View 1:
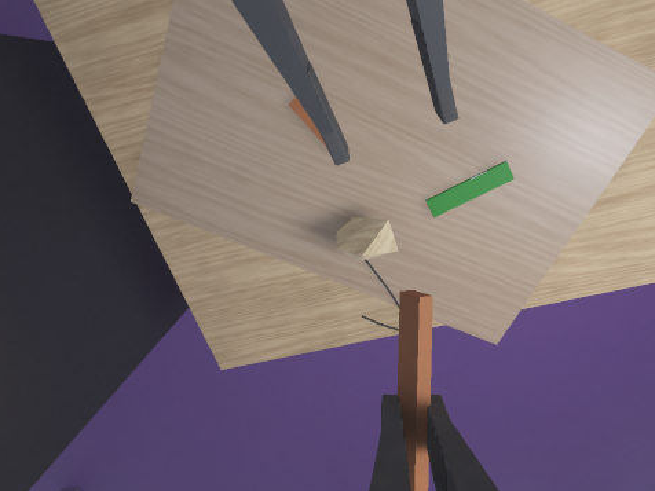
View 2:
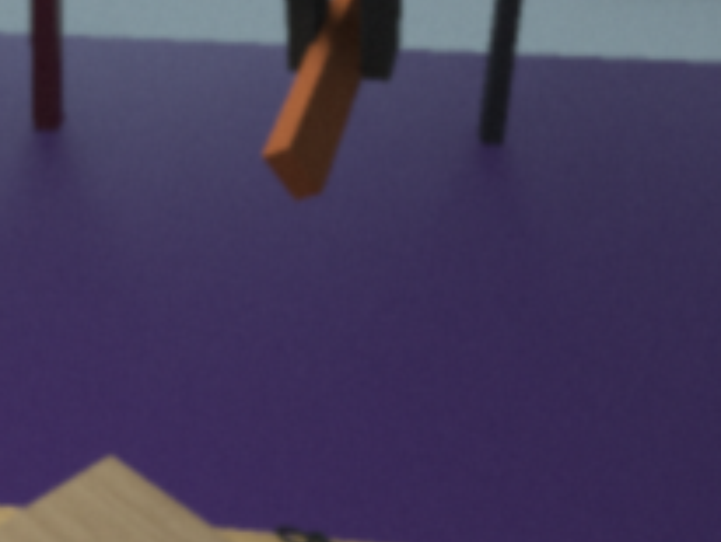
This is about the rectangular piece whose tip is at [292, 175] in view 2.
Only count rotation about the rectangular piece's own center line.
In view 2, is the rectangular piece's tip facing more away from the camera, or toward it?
toward
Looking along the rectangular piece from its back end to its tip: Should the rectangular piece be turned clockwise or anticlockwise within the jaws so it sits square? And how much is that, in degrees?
31.7° anticlockwise
